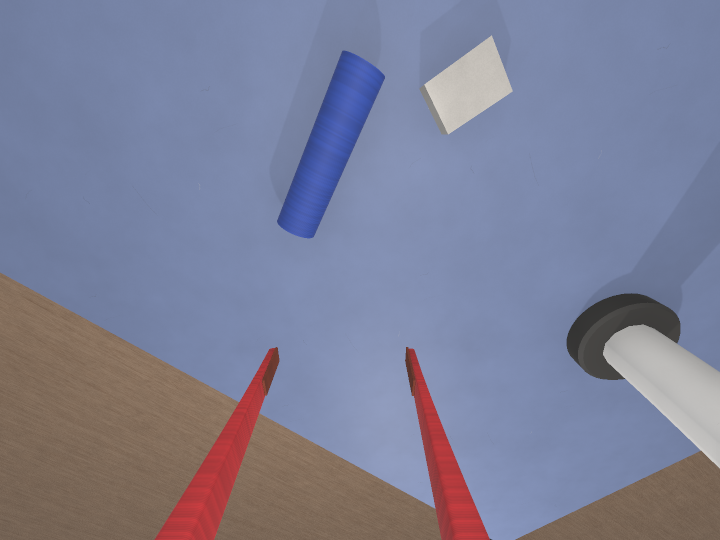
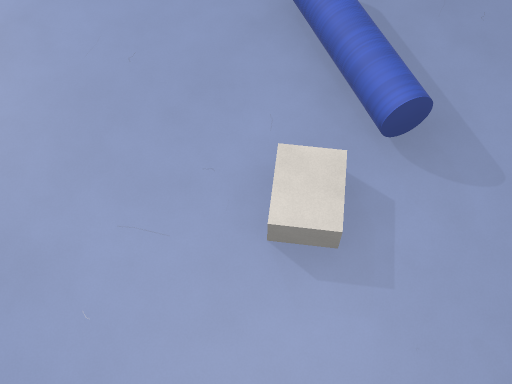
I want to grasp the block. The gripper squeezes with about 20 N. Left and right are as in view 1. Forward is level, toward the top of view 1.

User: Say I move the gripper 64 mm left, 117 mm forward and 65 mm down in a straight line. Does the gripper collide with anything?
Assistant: No.
